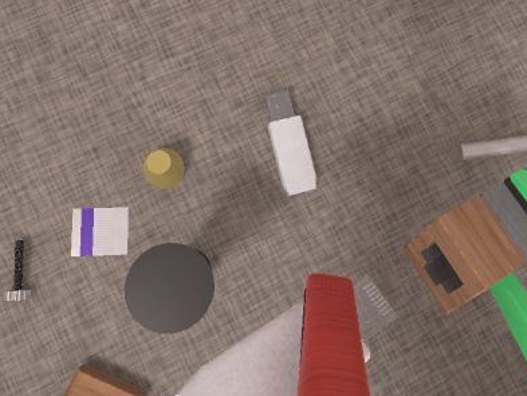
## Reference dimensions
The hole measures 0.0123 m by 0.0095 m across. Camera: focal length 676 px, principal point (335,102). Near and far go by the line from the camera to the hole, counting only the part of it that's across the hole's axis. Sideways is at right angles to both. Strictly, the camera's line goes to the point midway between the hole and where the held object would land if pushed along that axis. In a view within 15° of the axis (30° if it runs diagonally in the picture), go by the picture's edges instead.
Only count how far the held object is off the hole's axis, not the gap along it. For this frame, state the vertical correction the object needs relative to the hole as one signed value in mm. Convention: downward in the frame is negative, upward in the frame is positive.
-2 mm
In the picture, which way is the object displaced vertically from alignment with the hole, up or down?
Up
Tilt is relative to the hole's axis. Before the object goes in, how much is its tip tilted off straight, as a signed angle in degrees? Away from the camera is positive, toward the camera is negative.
+10°
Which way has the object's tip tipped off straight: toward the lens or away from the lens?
Away from the lens, by 10°.
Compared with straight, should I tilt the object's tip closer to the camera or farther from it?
Closer to the camera.
